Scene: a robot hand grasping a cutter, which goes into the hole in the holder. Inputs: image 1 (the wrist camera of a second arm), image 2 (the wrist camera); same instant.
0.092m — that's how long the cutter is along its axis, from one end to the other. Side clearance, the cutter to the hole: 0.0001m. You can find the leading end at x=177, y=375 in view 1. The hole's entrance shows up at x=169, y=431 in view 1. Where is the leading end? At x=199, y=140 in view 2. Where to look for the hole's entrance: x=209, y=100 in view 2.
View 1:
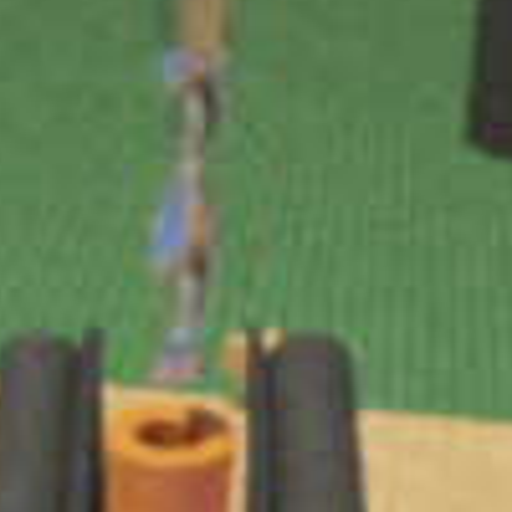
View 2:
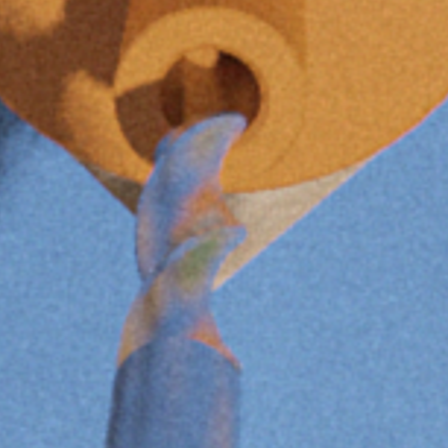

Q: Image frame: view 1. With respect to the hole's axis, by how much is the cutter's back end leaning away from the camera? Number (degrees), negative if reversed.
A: 0
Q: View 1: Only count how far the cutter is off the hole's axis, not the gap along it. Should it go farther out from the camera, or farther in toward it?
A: Farther in toward the camera, 0.7 mm.
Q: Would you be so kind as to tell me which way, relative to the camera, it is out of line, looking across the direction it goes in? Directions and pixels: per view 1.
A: Away from the camera
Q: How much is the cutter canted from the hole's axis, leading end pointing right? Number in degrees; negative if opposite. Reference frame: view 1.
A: 0
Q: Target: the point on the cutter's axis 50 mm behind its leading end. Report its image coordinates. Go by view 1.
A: x=192, y=51
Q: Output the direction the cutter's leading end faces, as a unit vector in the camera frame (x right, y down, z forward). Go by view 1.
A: [-0.05, 0.91, 0.41]
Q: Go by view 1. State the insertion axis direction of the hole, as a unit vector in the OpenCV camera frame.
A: [-0.05, 0.91, 0.41]
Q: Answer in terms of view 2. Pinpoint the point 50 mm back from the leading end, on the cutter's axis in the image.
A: x=177, y=384
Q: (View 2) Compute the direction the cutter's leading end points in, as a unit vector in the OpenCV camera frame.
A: [0.02, -0.45, 0.89]
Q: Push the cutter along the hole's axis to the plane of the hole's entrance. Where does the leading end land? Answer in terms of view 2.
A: x=202, y=106
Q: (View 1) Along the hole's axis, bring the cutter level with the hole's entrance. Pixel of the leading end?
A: x=174, y=429
